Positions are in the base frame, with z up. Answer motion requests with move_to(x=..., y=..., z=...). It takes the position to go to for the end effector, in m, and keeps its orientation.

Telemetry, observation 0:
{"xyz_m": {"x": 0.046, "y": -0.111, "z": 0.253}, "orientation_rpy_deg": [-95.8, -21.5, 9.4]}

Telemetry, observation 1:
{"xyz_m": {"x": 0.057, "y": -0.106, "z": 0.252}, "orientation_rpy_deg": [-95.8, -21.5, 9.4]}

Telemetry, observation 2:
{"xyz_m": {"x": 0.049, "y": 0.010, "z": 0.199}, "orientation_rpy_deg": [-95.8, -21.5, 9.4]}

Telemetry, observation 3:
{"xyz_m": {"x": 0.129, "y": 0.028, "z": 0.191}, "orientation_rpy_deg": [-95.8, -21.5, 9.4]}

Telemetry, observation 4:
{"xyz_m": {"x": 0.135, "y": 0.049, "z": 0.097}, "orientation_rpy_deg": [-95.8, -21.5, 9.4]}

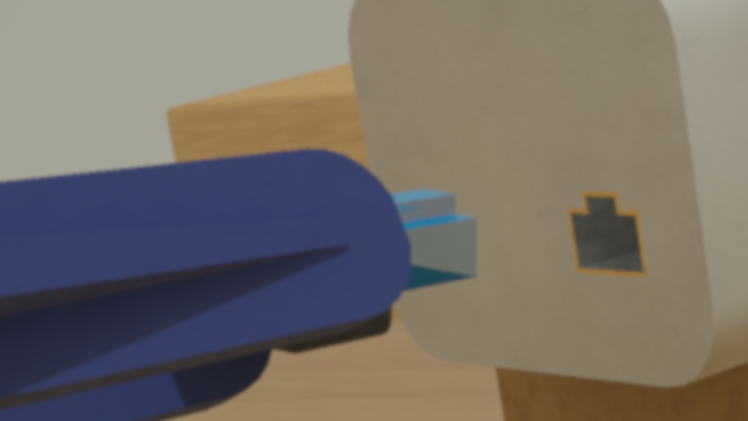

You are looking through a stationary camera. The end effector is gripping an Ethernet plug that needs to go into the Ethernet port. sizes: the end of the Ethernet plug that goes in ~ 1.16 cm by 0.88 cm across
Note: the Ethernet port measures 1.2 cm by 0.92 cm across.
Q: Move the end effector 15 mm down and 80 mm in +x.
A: move_to(x=0.215, y=0.049, z=0.082)
